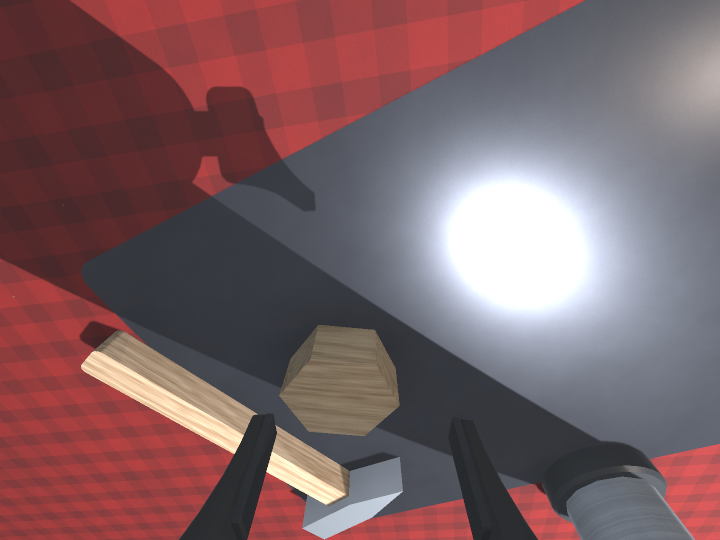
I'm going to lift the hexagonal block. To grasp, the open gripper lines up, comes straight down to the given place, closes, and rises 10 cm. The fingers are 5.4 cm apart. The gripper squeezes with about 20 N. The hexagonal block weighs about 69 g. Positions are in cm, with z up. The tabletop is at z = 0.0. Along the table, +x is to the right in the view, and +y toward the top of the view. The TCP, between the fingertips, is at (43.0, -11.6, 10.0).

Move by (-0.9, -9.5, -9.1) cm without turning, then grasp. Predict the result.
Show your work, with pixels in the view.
Open fingertips: (314, 394) and (388, 396)
Their height above the table: 0.9 cm
Way in: a finger hits the hexagonal block at (308, 427).
Answer: A finger hits the hexagonal block on the way in.

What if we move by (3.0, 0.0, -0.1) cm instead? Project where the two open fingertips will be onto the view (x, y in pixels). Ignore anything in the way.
(372, 422) and (546, 426)

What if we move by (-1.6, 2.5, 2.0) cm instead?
(161, 429) and (410, 435)
